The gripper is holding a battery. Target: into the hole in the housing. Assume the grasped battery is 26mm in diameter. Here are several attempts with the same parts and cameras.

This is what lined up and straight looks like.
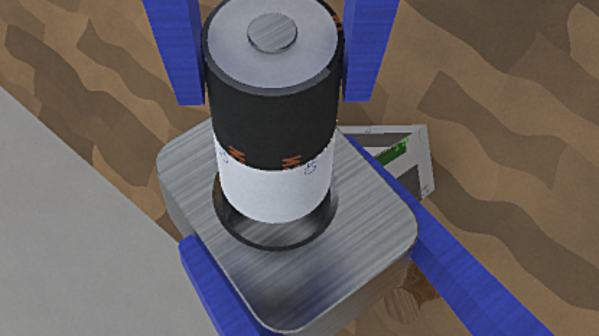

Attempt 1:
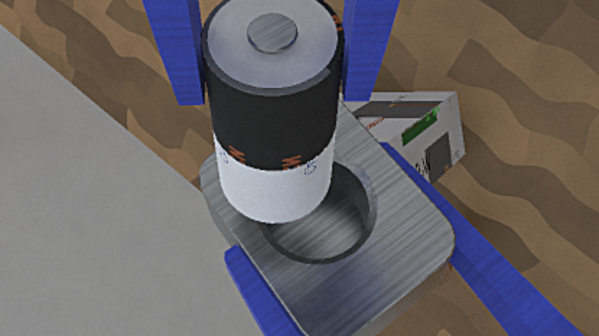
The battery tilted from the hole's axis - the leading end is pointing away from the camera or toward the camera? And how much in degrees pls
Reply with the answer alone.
toward, 5°

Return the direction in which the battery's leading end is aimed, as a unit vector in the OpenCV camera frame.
[0.02, 0.63, 0.78]
